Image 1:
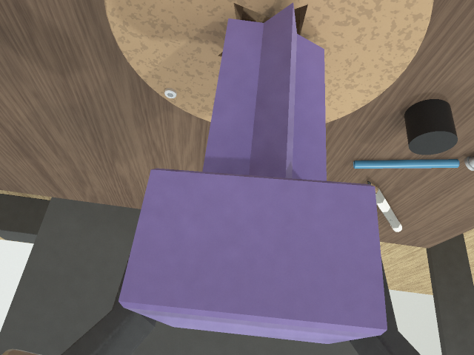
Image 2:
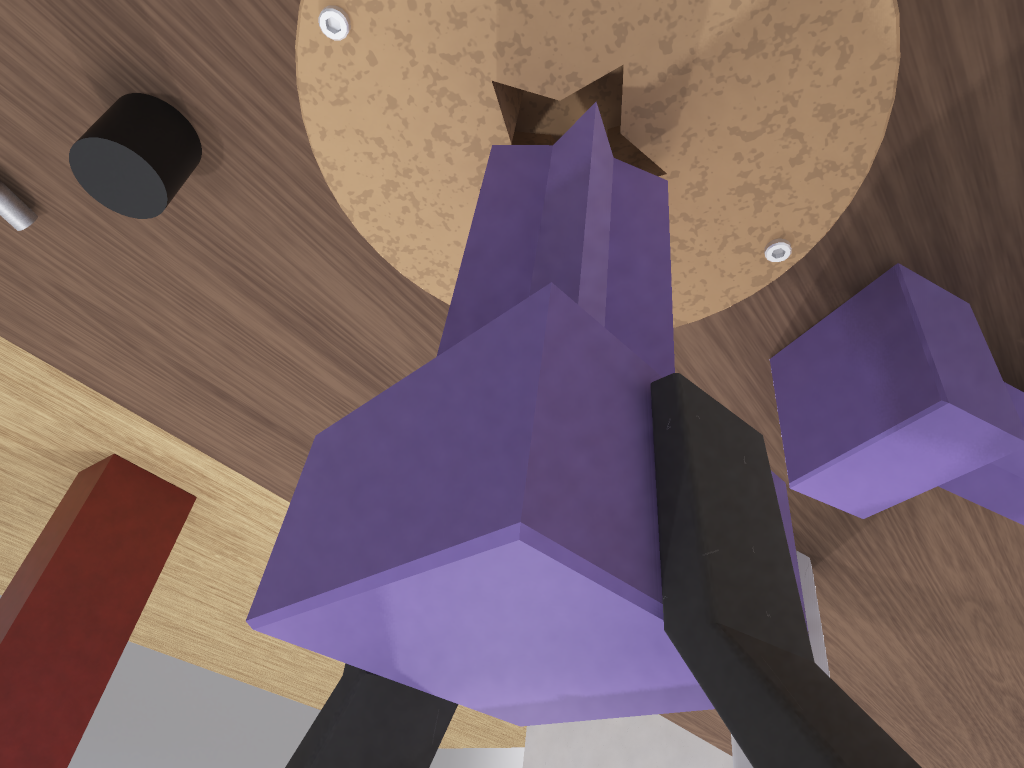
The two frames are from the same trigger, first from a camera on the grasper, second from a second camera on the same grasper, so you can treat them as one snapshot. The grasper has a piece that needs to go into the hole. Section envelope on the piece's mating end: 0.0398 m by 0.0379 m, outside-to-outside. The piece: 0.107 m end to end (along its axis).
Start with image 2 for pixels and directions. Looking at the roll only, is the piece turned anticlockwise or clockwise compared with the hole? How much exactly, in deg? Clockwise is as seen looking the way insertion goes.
17° anticlockwise
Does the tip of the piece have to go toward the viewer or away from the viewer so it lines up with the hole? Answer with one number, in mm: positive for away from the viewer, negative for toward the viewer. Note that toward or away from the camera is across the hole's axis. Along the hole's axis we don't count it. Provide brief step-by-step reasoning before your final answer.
Image 2: tip at [574, 184], hole at [567, 154]
Image 1: tip at [271, 44], hole at [268, 44]
Let g be the gap along the axis, d the offset away from image 2's camera, and s the offset to the right in image 2
s ≈ 2.5 mm
In image 2 it looks 6.2 mm out along the axis: 0.53 g + 0.85 d - 0.01 s = 6.2
In image 1 it looks -0.1 mm out along the axis: 0.66 g - 0.51 d - 0.54 s = -0.1
Solving: g = 5.1 mm, d = 4.1 mm
=> -4.1
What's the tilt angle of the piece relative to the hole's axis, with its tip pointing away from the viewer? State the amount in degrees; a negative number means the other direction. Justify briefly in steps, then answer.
Tip at [574, 184]
50 mm back along its center line: [556, 343]
If it were straight, that would be at [556, 343]
The difference has a component of 0.0 px toward the viewer
At about 3.69 px/mm, that's 0.0 / 3.69 = 0.0 mm
Its tail end leans asin(0.0 / 50) = 0° that way
=> 0
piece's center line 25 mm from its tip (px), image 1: [268, 92]
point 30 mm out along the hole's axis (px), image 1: [263, 99]
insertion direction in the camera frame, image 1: [0.10, -0.88, 0.45]
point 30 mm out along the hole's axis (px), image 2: [556, 237]
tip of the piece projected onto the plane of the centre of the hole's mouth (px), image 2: [575, 171]
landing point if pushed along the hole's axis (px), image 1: [272, 35]
